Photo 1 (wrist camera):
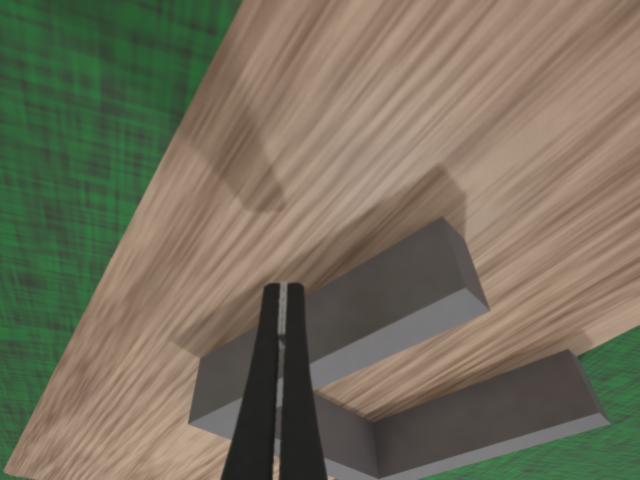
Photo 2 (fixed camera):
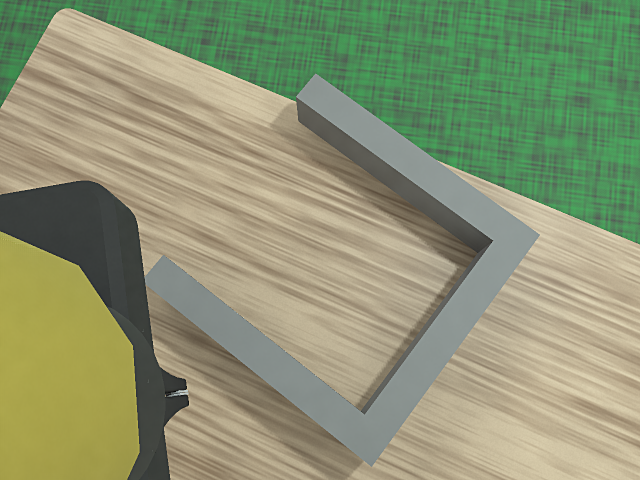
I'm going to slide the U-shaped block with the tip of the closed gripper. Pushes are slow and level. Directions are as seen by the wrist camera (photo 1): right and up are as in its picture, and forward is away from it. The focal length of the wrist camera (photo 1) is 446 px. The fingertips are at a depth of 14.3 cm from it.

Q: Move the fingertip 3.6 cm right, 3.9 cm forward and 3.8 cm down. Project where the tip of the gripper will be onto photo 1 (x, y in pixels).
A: (380, 372)

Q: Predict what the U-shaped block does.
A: It slides, and turns clockwise by about 10° (seen from above).

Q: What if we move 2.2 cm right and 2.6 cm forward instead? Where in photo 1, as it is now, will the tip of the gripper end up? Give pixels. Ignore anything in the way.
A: (348, 281)

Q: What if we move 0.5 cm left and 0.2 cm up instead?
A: (269, 282)

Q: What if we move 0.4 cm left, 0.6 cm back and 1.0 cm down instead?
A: (271, 323)

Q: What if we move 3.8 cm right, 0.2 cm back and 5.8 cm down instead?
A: (404, 473)

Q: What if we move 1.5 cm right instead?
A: (331, 289)

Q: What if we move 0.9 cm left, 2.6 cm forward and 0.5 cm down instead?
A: (266, 294)

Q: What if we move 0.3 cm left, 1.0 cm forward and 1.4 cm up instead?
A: (276, 246)
